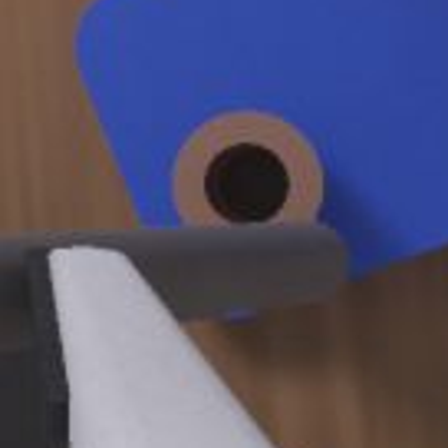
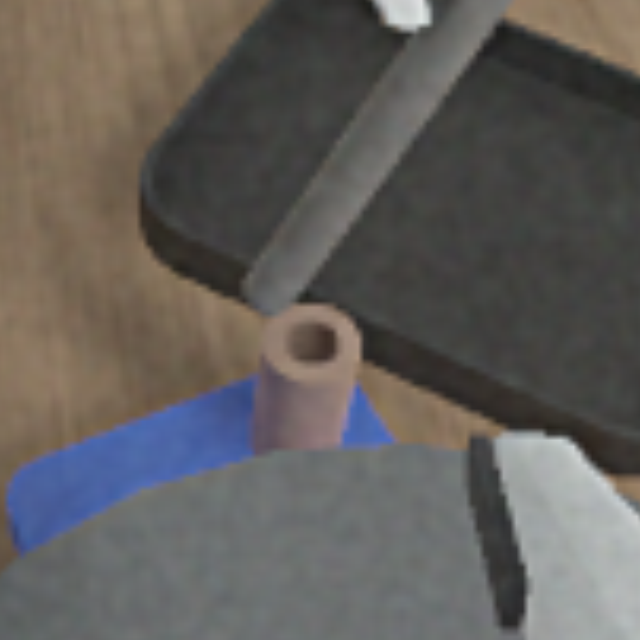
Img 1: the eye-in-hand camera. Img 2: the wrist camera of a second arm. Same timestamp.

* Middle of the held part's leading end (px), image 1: [309, 261]
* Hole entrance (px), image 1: [246, 184]
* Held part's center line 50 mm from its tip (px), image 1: [106, 281]
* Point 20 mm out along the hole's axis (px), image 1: [236, 184]
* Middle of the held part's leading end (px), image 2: [266, 294]
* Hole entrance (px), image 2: [311, 342]
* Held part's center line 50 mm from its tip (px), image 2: [397, 109]
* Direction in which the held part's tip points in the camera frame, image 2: [-0.35, 0.58, 0.73]
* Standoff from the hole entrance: 3 mm
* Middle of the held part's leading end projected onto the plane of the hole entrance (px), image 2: [265, 303]
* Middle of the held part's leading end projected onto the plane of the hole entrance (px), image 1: [309, 260]

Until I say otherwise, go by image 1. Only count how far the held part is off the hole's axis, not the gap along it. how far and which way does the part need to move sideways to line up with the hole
7 mm left

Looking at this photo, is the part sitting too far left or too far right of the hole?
It's sitting too far right.

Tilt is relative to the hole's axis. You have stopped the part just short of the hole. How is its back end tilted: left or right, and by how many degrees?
Left, 21°

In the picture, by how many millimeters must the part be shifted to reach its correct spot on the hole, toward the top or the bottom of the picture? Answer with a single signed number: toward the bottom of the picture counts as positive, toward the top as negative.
-9 mm

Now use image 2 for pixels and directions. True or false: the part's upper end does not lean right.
false

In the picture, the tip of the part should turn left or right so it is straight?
right
